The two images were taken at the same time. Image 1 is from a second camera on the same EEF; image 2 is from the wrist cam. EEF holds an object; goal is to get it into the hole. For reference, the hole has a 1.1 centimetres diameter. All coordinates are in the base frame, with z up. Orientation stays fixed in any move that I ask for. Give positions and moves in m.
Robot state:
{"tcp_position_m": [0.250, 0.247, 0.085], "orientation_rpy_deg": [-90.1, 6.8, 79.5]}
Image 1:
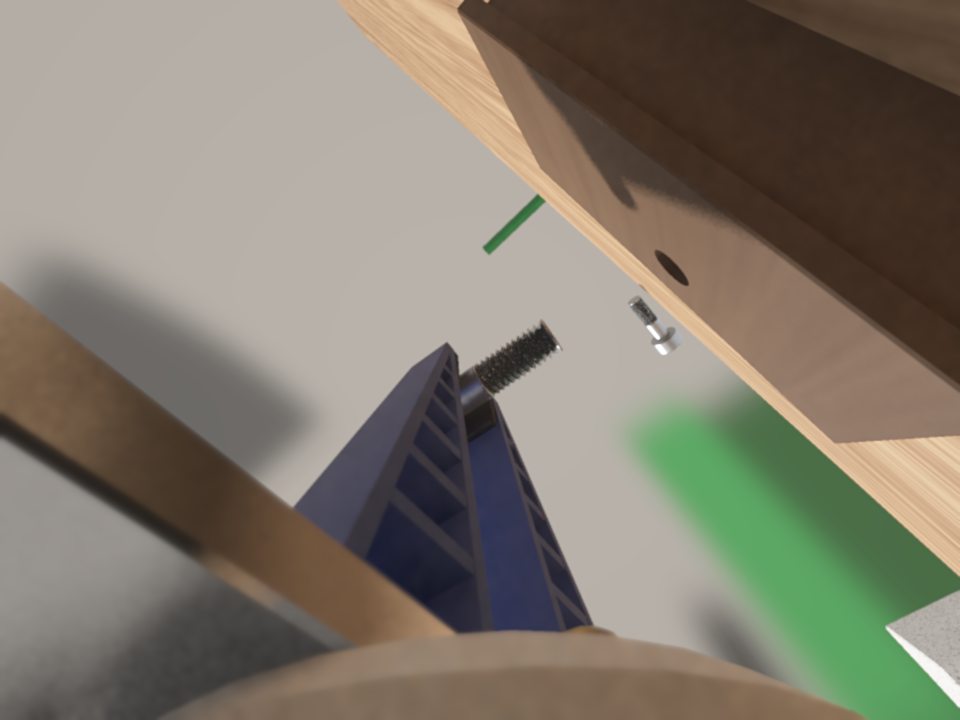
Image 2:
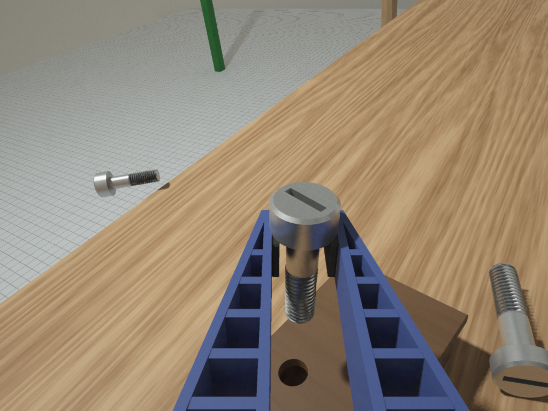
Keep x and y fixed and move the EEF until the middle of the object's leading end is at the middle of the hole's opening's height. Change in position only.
[0.000, 0.000, -0.030]
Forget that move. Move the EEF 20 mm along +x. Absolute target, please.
[0.270, 0.247, 0.085]
